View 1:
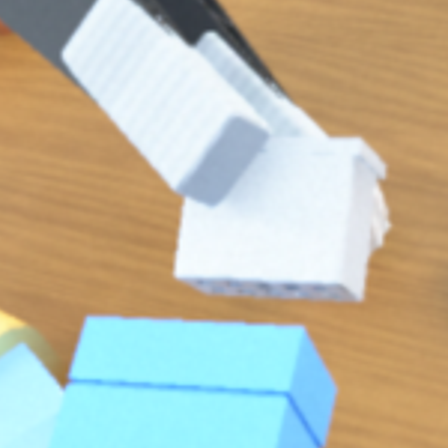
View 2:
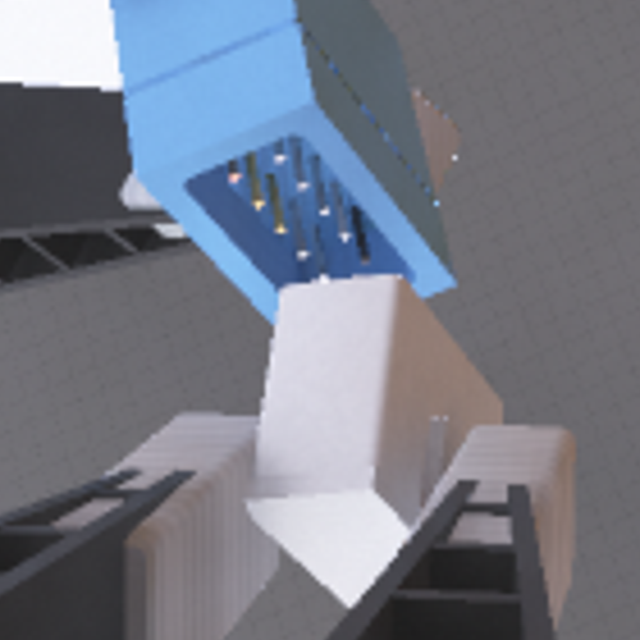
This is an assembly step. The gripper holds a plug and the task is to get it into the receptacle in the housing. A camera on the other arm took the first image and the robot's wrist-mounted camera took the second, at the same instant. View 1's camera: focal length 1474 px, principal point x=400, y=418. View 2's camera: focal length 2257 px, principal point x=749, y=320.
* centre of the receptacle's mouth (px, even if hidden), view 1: x=214, y=353
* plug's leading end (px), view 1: x=268, y=289
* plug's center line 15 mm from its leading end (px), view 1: x=282, y=183
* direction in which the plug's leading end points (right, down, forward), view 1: [-0.11, 0.99, -0.12]
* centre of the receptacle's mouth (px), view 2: x=305, y=234
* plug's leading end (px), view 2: x=397, y=347
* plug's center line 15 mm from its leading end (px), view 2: x=376, y=509
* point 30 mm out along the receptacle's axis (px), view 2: x=362, y=522
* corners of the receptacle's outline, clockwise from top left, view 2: x=178, y=182, x=300, y=130, x=421, y=280, x=310, y=327
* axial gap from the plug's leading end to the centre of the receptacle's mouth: 13 mm
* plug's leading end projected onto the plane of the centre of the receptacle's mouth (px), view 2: x=372, y=232
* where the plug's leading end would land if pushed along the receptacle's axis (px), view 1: x=248, y=372
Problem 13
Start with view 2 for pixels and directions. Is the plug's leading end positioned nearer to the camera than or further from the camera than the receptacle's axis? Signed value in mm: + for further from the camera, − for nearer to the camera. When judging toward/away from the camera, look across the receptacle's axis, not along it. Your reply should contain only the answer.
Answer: 2
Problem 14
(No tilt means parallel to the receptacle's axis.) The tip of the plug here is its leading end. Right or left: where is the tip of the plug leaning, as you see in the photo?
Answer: right
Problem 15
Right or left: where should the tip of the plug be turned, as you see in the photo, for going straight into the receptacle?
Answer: left
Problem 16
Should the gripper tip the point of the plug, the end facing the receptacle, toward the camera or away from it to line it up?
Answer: Away from it
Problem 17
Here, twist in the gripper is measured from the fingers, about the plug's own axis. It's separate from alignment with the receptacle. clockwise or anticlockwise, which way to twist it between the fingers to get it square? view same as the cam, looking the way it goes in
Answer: clockwise
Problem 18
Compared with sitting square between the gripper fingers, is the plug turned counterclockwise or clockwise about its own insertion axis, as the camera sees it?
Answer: Counterclockwise
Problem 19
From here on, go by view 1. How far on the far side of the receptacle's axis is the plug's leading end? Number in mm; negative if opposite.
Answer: 3
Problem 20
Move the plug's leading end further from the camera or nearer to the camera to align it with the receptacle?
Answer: nearer
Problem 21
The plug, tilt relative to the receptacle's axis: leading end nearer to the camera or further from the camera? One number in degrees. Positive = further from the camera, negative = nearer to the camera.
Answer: 17
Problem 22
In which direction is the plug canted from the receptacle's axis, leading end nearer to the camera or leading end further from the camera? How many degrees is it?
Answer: further, 17°
